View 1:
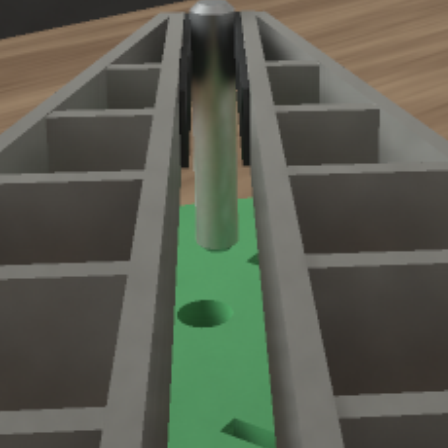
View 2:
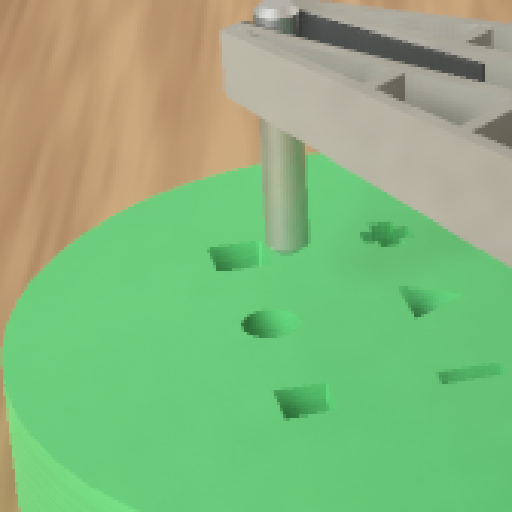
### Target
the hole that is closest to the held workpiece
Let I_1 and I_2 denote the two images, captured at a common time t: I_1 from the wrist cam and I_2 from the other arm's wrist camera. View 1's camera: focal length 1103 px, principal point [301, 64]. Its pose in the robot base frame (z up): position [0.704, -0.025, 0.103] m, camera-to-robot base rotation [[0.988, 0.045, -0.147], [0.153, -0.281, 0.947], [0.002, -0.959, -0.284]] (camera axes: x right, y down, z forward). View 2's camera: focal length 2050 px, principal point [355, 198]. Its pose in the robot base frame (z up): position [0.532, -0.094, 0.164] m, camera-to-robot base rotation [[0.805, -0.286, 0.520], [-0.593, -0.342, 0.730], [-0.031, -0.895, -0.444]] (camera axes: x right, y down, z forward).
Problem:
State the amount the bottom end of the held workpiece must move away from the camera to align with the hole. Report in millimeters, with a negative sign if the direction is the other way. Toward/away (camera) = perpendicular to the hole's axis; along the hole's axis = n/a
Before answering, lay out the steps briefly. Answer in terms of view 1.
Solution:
View 1: tip at [217, 246], hole at [204, 313]
View 2: tip at [287, 247], hole at [270, 323]
Let g be the gap along the axis, d the offset away from view 1's camera, and s the offset to the right in view 1
s ≈ 2.1 mm
In view 1 it looks 9.3 mm out along the axis: 0.87 g + 0.49 d = 9.3
In view 2 it looks 3.0 mm across the axis (right is positive): -0.73 d + 0.69 s = 3.0
Solving: g = 11.9 mm, d = -2.1 mm
Answer: +2.1
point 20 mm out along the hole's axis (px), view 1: [201, 188]
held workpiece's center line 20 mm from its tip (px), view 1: [214, 114]
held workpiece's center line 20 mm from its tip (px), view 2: [281, 115]
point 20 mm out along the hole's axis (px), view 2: [263, 196]
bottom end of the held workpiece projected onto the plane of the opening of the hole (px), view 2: [291, 322]
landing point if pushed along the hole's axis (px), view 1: [219, 320]

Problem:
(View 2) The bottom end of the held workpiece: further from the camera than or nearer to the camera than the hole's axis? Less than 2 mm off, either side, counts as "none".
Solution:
none
